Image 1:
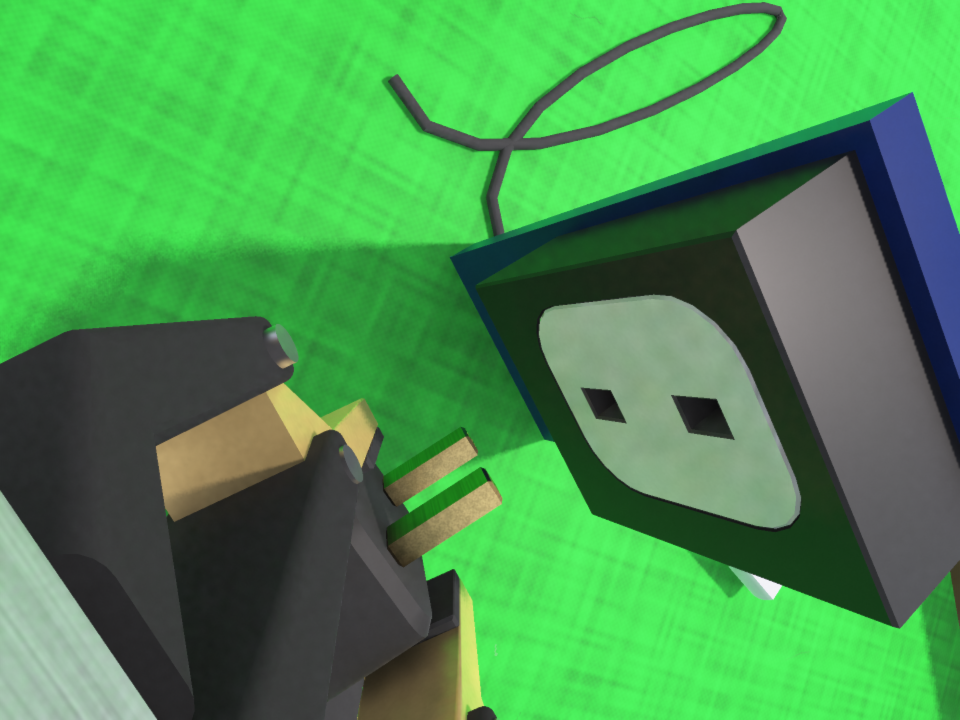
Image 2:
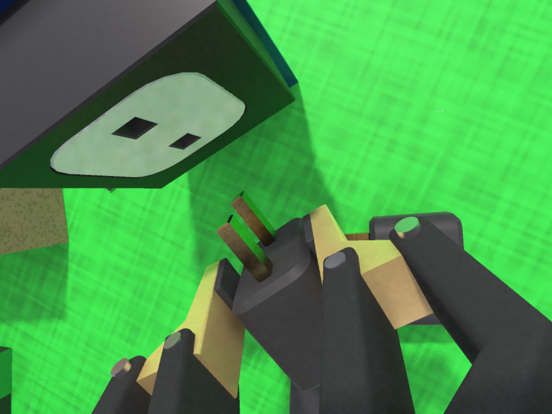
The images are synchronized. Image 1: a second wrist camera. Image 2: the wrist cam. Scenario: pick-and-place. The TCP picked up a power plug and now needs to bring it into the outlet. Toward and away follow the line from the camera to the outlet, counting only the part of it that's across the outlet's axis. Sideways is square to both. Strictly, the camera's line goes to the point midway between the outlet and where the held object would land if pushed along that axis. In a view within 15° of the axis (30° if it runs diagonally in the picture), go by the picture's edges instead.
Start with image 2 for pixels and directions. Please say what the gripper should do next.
Swing the power plug's back end 10 degrees left and 16 degrees toward the camera, pivoting on its tip. Move the power plug 5.8 mm left and 19.2 mm toward the camera. Then slide it straight in.
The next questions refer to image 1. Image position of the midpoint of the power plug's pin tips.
[481, 458]
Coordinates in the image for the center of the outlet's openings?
[647, 410]
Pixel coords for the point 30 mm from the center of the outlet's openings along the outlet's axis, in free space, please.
[486, 534]
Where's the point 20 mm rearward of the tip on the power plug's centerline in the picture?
[375, 526]
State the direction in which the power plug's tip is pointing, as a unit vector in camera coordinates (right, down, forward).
[0.84, -0.54, 0.04]
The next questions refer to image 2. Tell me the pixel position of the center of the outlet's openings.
[163, 136]
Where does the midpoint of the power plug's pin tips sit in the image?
[231, 208]
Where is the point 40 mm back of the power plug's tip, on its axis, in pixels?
[315, 312]
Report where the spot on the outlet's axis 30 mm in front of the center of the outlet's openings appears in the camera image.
[228, 251]
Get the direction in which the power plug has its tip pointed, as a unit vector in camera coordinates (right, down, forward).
[-0.60, -0.77, -0.22]
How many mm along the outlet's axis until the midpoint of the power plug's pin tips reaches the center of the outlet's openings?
19.3 mm
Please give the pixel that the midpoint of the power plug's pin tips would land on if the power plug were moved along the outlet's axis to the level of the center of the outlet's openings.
[197, 147]
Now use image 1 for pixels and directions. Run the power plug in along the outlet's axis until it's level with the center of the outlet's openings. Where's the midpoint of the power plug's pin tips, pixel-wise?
[569, 395]
